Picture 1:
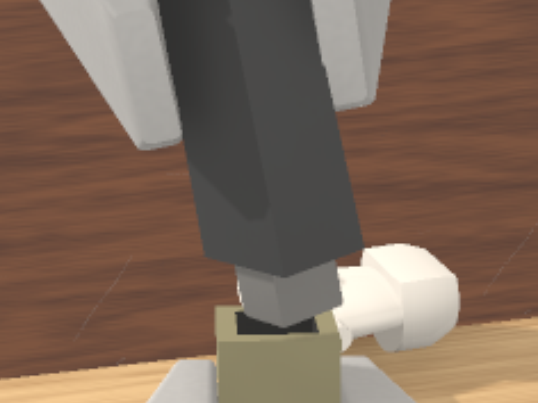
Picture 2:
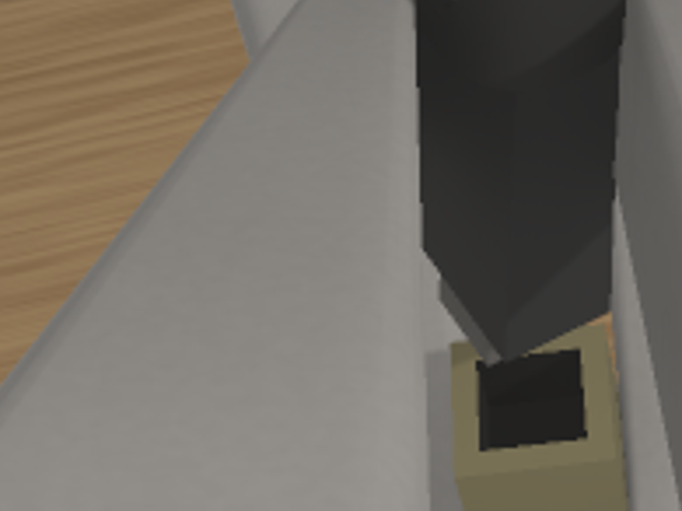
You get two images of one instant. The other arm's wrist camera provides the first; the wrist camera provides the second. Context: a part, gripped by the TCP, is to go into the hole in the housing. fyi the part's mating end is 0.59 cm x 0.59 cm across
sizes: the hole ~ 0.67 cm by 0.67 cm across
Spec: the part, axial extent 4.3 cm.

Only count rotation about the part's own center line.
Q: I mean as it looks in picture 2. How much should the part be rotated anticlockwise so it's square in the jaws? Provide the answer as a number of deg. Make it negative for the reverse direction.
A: -29
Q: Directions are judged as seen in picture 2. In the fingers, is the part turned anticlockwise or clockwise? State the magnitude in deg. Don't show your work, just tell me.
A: anticlockwise, 29°
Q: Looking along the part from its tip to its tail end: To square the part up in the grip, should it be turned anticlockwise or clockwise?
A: anticlockwise
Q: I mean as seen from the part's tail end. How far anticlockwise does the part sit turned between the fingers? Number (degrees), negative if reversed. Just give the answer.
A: +29
